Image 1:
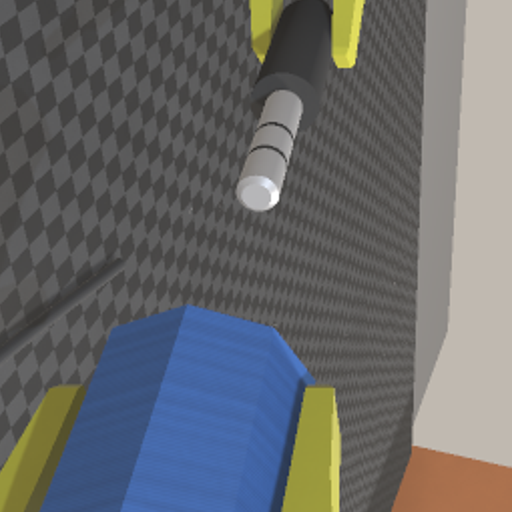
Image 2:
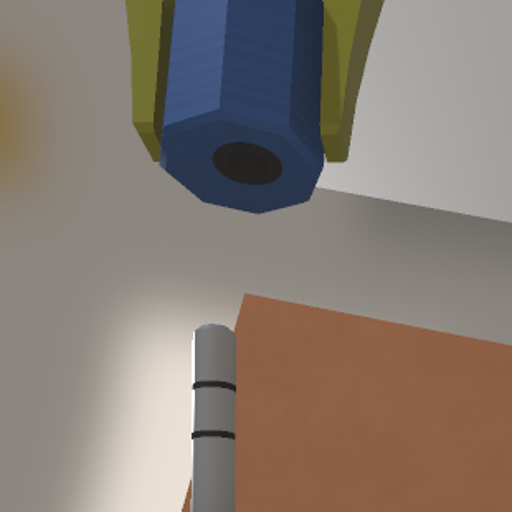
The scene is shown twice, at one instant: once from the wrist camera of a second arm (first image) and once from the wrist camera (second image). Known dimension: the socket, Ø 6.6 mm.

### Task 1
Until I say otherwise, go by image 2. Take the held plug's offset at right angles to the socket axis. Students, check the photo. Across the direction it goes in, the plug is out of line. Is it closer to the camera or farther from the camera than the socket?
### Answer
Closer
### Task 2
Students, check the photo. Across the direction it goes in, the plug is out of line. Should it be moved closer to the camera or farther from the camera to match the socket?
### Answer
Farther
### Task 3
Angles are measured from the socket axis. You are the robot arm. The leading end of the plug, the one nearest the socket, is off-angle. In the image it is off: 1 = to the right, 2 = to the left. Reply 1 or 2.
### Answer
2
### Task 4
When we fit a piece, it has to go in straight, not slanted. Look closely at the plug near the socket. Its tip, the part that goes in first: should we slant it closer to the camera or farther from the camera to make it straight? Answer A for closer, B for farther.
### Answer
B
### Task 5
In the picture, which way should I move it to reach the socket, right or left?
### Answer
right
